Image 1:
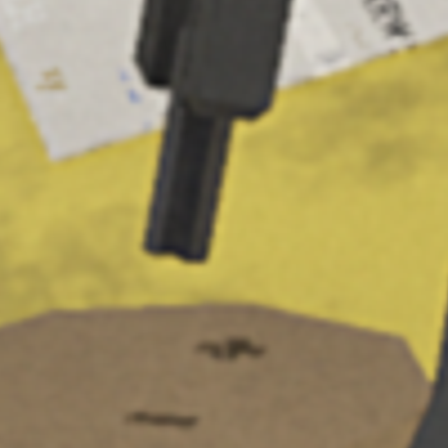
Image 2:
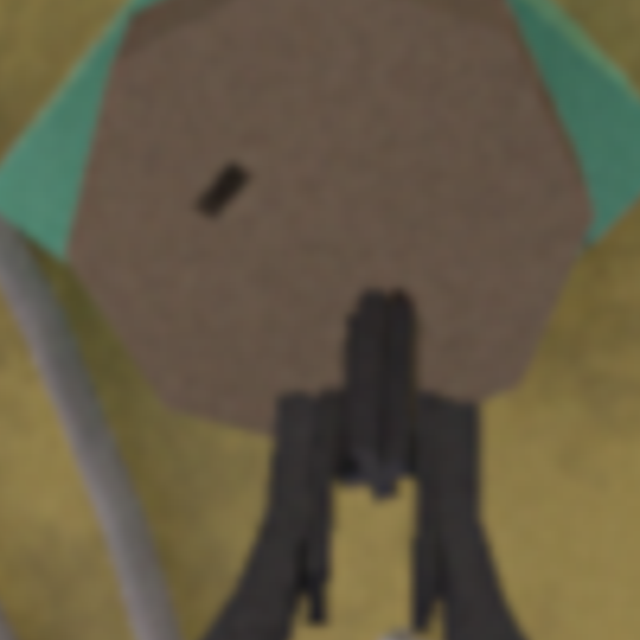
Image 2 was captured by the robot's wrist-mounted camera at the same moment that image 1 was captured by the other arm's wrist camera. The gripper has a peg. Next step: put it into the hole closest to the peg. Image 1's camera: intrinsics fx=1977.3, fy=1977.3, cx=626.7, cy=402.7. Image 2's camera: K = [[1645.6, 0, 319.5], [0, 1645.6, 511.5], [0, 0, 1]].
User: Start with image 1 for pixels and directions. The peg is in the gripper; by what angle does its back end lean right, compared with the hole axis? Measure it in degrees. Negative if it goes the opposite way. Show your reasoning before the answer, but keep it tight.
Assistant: Tip at [175, 256]
10 mm back along its center line: [191, 169]
If it were straight, that would be at [172, 168]
The difference has a component of 19.0 px right
At about 9.26 px/mm, that's 19.0 / 9.26 = 2.1 mm
Its back end leans asin(2.1 / 10) = 12° that way, so its tip points left
So: 12
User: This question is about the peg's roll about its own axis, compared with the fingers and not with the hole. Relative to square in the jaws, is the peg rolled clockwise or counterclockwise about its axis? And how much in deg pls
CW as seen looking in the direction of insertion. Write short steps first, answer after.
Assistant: Across its tip, its midline runs from [148, 255] to [201, 256]
Square in the fingers, that would run from [142, 252] to [207, 259]
So it's rolled about 19° counterclockwise
So: counterclockwise, 19°
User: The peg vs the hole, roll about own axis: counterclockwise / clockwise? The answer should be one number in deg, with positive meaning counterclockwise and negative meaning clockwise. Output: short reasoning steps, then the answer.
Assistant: Across its tip, its midline runs from [148, 255] to [201, 256]
Matched to the hole, that would run from [164, 261] to [185, 251]
So it's rolled about 32° clockwise
So: -32
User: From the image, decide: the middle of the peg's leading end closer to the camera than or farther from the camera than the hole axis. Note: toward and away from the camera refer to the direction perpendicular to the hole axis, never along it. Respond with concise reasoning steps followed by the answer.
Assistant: Image 1: tip at [175, 256], hole at [231, 349]
Image 2: tip at [382, 314], hole at [384, 316]
Let g be the gap along the axis, d the offset away from image 1's camera, and s the offset to the right in image 1
s ≈ -6.0 mm
In image 1 it looks 10.5 mm out along the axis: 0.95 g + 0.31 d = 10.5
In image 2 it looks -0.2 mm across the axis (right is positive): 0.92 d - 0.4 s = -0.2
Solving: g = 12.0 mm, d = -2.8 mm
So: closer
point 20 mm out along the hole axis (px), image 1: [227, 180]
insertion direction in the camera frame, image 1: [-0.04, 0.94, 0.33]
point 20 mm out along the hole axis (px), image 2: [385, 401]
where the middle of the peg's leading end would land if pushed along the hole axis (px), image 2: [382, 266]
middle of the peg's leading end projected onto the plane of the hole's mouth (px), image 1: [178, 357]
